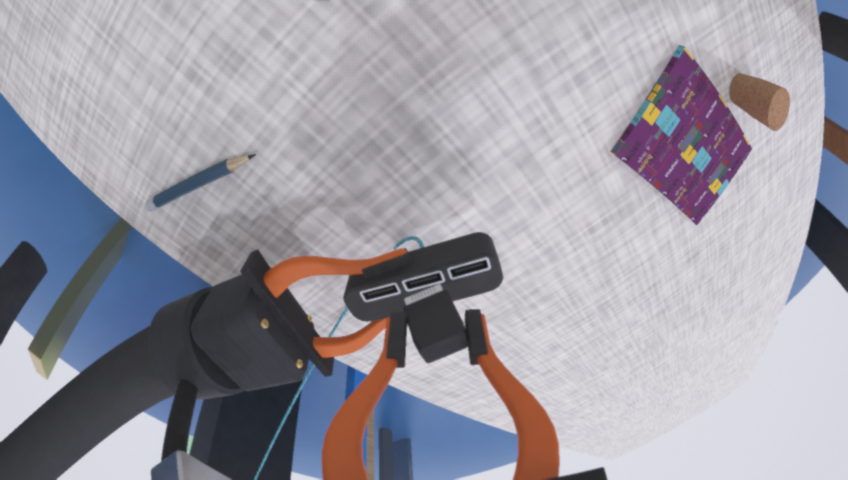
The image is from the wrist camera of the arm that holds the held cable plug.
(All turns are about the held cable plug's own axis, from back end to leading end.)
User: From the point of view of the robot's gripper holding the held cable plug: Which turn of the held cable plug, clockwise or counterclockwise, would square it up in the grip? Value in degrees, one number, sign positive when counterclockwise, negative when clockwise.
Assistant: -16
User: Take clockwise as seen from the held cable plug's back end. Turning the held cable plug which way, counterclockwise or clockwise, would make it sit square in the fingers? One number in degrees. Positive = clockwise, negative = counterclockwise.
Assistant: +16
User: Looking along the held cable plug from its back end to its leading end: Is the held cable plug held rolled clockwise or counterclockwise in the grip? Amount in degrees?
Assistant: Counterclockwise, 16°
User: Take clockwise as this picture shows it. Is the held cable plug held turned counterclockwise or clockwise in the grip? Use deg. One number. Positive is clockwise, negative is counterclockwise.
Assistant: -16
